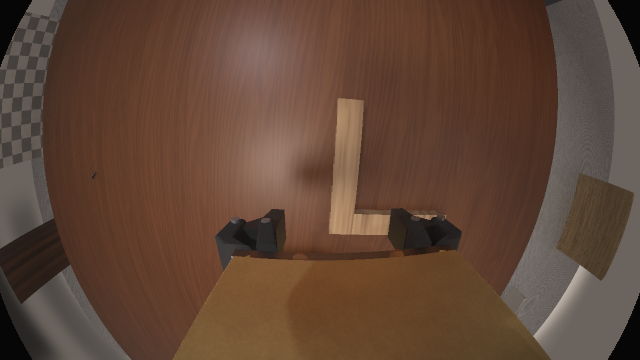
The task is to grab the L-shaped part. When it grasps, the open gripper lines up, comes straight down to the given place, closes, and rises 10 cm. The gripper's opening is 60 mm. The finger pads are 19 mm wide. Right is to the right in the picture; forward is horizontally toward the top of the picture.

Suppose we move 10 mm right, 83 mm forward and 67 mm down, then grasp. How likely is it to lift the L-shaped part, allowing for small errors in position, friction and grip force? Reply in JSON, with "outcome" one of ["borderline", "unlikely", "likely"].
{"outcome": "borderline"}

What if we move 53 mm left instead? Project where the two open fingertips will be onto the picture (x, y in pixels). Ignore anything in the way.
(204, 220) and (297, 224)

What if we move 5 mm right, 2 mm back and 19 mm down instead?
(297, 214) and (387, 213)

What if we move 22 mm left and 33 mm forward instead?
(243, 167) and (355, 167)

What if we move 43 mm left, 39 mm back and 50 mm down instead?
(249, 237) and (317, 239)

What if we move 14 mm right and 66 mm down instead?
(313, 190) and (381, 190)

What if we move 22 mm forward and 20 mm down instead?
(288, 179) and (383, 179)
